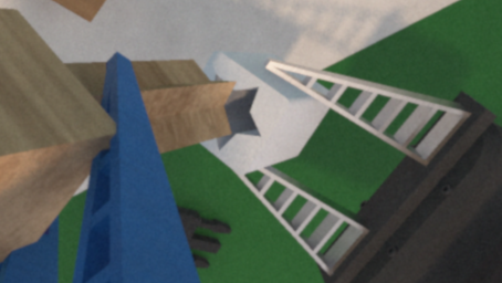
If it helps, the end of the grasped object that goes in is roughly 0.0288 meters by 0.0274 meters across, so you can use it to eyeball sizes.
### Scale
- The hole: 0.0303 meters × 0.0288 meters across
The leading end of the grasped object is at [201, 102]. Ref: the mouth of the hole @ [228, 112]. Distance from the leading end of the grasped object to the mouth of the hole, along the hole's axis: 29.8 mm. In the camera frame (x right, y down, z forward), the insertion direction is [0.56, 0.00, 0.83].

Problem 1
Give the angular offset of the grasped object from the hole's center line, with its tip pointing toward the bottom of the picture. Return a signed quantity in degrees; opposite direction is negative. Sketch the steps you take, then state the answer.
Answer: Tip at [201, 102]
50 mm back along its center line: [119, 115]
If it were straight, that would be at [117, 110]
The difference has a component of 5.4 px toward the bottom of the picture
At about 3.62 px/mm, that's 5.4 / 3.62 = 1.5 mm
Its tail end leans asin(1.5 / 50) = 2° that way, so its tip points toward the top of the picture
Answer: -2

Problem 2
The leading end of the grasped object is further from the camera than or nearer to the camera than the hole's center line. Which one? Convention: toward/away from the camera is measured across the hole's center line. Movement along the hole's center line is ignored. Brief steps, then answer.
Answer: Tip at [201, 102], hole at [228, 112]
Gap along the axis ≈ 29.8 mm
Pushed straight in, it lands at [237, 99]
Its miss has a component of 10.4 px nearer to the camera
Scale that way ≈ 2.38 px/mm
Offset = 10.4 / 2.38 = 4.4 mm
Answer: nearer

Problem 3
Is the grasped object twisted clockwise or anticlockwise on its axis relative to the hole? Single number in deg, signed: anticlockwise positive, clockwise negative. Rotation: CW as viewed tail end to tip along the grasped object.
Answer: -10

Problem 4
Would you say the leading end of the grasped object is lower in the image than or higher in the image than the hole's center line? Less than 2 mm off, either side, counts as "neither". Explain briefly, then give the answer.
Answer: Tip at [201, 102], hole at [228, 112]
Gap along the axis ≈ 29.8 mm
Pushed straight in, it lands at [237, 99]
Its miss has a component of 11.9 px toward the top of the picture
Scale that way ≈ 2.6 px/mm
Offset = 11.9 / 2.6 = 4.6 mm
Answer: higher

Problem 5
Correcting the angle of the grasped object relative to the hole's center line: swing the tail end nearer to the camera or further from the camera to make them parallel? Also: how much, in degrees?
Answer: 0°

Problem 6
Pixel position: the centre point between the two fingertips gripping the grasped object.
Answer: [82, 98]

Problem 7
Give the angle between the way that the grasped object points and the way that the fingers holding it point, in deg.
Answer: 46°

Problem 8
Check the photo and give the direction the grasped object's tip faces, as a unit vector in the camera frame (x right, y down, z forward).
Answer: [0.55, -0.03, 0.84]
